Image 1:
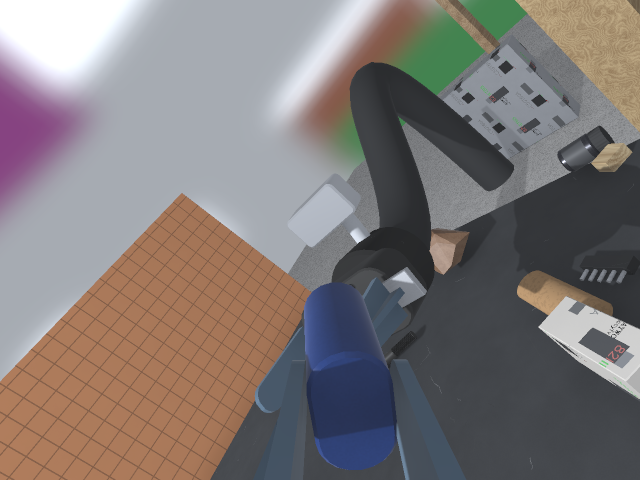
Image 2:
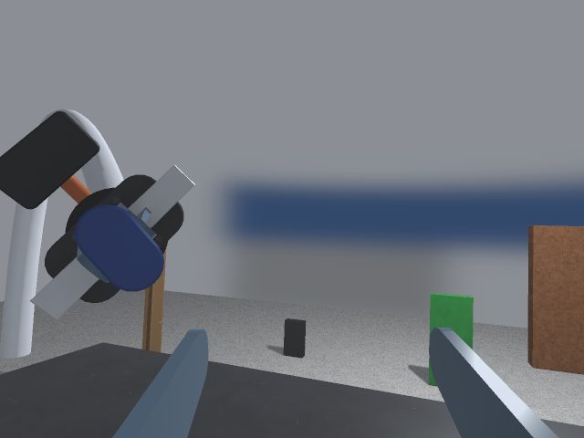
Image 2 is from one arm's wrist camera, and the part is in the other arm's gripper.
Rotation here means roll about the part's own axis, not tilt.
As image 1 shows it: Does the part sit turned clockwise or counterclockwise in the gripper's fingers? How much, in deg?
7° counterclockwise

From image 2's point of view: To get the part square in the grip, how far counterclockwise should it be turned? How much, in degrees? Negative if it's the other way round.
7
